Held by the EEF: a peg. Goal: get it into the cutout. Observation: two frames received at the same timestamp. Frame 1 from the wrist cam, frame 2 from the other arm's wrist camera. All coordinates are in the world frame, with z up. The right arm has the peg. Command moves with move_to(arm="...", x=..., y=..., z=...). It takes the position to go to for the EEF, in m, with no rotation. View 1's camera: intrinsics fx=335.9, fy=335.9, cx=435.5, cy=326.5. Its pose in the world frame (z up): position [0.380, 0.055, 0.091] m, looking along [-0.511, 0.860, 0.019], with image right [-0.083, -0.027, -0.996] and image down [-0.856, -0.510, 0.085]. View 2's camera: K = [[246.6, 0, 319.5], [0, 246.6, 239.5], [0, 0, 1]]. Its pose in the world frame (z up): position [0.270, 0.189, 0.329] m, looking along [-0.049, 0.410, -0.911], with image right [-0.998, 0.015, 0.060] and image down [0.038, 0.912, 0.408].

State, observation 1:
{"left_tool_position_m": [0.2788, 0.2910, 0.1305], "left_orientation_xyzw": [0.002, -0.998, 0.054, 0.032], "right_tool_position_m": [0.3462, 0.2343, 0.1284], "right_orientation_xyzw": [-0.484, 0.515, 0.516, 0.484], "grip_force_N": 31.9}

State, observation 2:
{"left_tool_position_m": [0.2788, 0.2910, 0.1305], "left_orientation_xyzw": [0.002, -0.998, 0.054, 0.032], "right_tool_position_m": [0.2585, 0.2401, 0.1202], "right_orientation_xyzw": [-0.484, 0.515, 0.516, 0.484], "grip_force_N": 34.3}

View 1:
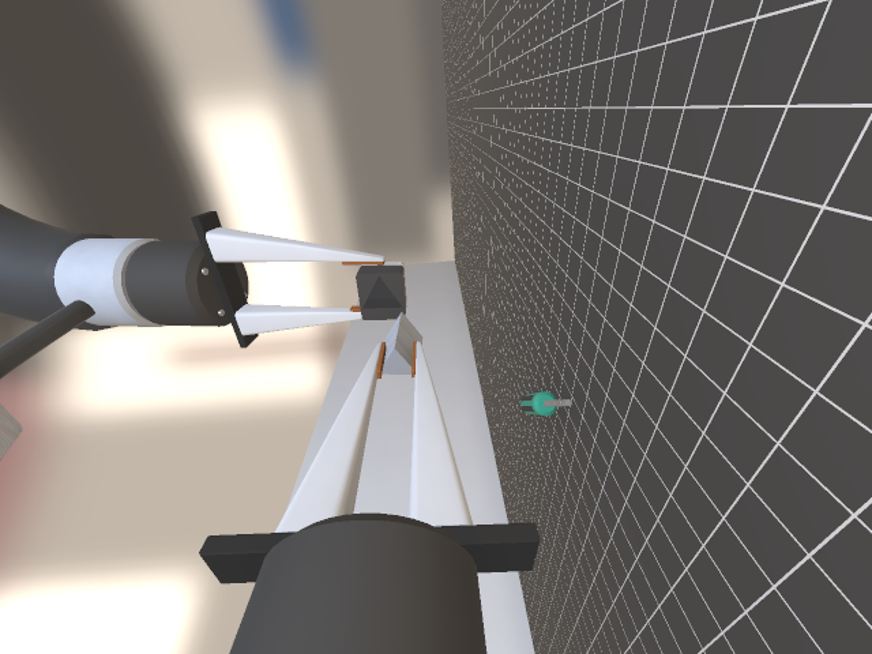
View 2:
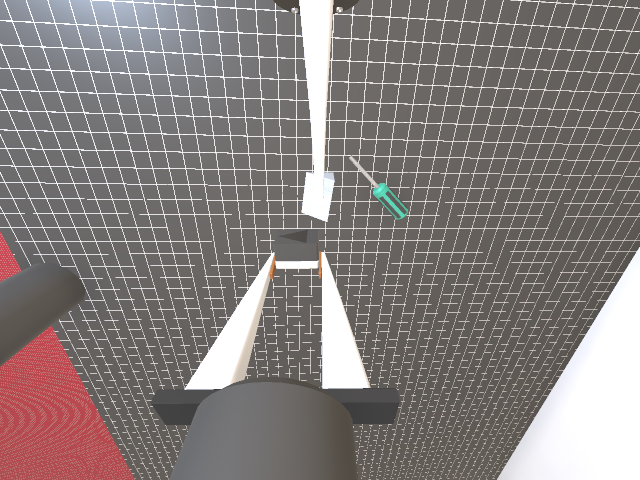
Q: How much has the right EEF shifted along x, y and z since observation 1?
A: [-0.0877, 0.0058, -0.0082]
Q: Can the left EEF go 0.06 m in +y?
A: move_to(arm="left", x=0.2788, y=0.3510, z=0.1305)
